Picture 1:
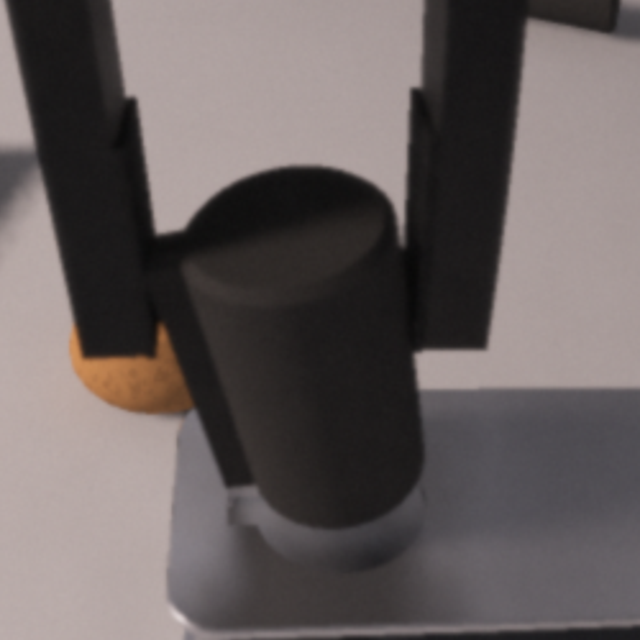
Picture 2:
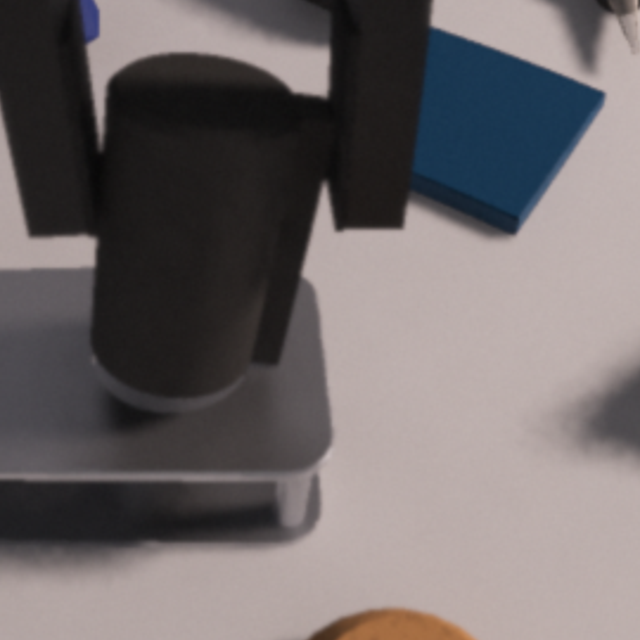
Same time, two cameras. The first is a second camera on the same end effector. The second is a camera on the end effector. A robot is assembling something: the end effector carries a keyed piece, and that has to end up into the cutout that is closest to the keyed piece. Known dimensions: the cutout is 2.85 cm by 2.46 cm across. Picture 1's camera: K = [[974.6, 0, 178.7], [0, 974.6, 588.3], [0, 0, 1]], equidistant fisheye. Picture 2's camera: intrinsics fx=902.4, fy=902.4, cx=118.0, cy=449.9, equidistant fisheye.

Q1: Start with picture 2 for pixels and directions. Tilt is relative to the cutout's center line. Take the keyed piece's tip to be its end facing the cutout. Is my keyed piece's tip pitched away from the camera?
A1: No.
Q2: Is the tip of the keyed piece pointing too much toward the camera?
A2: Yes
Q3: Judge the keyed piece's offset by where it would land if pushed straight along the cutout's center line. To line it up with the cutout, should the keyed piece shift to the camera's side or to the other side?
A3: the other side
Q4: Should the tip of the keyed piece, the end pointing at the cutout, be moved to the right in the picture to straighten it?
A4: Yes
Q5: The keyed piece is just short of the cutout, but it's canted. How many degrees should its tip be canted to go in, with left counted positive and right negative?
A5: -7.6°
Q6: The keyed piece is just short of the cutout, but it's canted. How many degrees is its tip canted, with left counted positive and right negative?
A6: +7.6°
